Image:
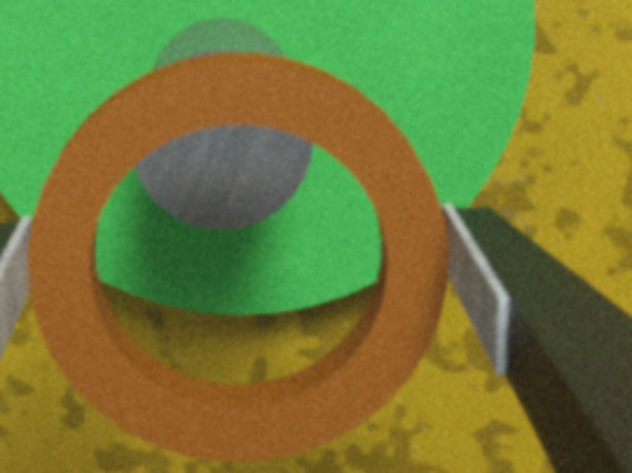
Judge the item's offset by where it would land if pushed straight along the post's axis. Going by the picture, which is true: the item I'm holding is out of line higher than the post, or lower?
lower

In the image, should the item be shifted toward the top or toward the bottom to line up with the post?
Toward the top

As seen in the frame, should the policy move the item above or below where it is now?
Above

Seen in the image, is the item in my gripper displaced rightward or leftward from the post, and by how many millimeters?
Rightward, 2 mm

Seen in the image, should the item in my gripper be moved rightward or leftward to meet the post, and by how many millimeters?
Leftward, 2 mm
